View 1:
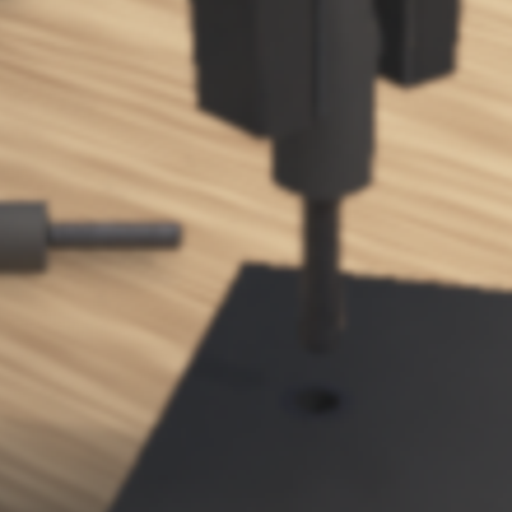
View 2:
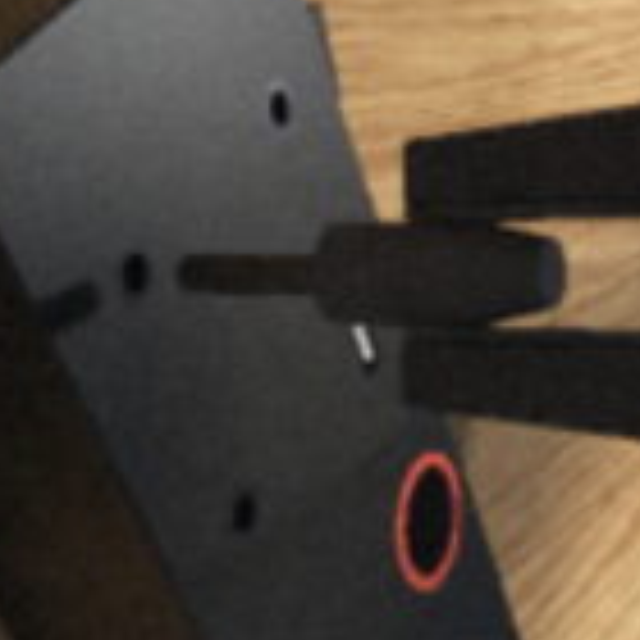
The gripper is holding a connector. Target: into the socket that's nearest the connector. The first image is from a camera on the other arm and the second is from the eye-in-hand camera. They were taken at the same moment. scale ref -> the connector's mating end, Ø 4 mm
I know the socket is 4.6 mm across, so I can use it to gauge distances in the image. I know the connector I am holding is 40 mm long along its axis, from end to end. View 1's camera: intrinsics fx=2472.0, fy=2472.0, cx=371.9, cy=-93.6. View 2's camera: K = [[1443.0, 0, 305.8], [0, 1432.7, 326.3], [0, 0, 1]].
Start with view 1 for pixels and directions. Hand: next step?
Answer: It's lined up and straight, so push it straight in.
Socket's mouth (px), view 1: (317, 401)
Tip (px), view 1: (319, 346)
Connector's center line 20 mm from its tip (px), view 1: (322, 156)
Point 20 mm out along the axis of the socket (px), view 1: (319, 214)
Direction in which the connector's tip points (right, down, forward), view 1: [-0.02, 0.94, 0.34]
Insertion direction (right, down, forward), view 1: [-0.02, 0.94, 0.33]
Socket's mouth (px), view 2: (135, 274)
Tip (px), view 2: (184, 274)
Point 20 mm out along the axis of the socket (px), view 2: (299, 273)
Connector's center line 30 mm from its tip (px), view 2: (453, 273)
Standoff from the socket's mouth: 6.1 mm
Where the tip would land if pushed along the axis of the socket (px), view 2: (136, 274)
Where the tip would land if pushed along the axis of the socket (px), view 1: (319, 402)
